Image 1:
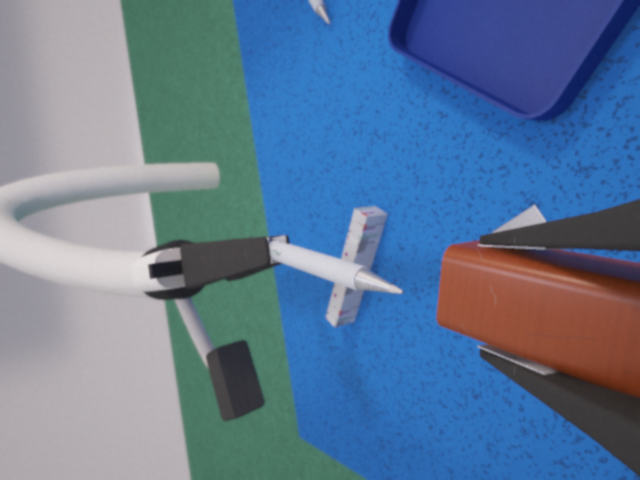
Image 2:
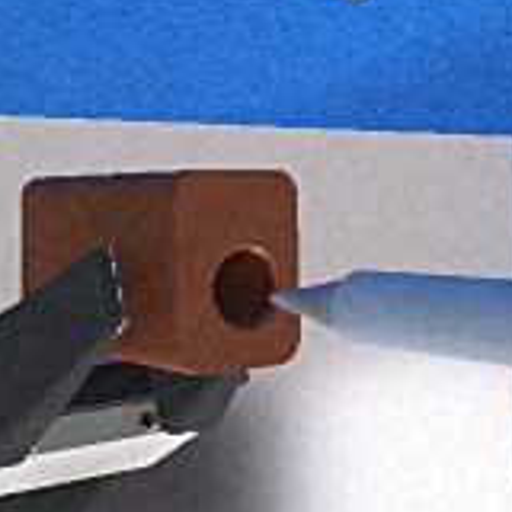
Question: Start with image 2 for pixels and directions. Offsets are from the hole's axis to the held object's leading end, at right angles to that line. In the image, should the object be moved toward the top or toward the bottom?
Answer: Top
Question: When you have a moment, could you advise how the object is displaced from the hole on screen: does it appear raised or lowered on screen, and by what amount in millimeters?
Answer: Lowered, 1 mm
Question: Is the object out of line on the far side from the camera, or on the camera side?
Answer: On the camera side, 14 mm.
